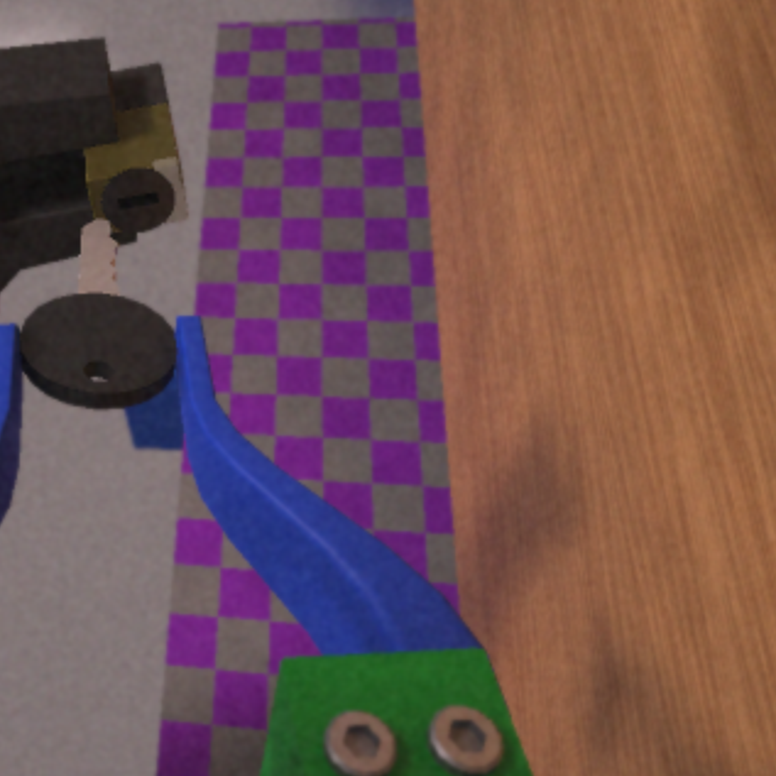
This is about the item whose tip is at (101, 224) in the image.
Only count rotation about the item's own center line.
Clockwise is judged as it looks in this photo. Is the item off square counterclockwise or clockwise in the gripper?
Clockwise
